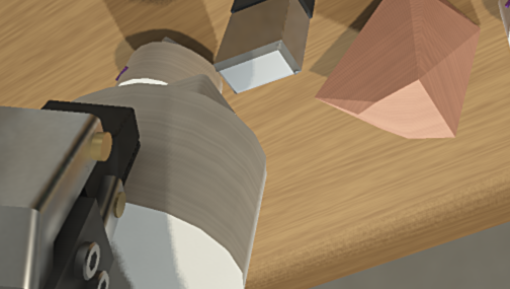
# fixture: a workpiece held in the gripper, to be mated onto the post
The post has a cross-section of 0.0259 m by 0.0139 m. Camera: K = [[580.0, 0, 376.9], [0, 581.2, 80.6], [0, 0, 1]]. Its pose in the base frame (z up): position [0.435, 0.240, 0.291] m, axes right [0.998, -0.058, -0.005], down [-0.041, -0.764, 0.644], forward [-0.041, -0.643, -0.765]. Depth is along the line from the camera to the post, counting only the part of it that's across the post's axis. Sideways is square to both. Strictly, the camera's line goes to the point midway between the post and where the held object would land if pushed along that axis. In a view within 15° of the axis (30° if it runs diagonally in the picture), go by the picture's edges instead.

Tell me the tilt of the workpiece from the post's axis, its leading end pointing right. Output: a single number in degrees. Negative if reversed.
0
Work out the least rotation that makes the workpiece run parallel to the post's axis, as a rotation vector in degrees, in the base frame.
[0, 0, 0]
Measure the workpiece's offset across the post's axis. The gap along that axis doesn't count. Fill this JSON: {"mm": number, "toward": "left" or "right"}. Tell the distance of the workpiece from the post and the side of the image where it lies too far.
{"mm": 19, "toward": "left"}
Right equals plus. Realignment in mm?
19 mm
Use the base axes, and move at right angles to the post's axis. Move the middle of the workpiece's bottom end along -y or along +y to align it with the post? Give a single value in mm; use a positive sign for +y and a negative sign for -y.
-6
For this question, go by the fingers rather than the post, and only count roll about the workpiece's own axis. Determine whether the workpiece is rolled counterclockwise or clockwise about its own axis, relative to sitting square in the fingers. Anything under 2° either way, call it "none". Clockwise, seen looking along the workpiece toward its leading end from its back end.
Counterclockwise
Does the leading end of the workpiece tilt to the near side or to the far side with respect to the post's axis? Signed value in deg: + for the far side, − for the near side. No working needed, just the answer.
0
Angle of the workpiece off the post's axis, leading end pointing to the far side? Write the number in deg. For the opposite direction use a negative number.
0
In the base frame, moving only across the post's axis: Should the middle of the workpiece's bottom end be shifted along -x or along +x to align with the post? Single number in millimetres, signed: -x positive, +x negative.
-18
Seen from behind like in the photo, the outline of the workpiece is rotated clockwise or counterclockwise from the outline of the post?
clockwise
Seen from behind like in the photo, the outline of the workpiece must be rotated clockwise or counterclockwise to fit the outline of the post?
counterclockwise
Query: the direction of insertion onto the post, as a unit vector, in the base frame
[0.00, 0.00, -1.00]
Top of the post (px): (256, 71)
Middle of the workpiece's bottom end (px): (172, 121)
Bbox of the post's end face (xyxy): [213, 45, 298, 96]
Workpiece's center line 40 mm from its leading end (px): (124, 242)
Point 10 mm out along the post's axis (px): (251, 91)
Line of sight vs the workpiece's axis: 47°
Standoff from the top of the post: 29 mm
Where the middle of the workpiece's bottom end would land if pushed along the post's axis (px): (197, 58)
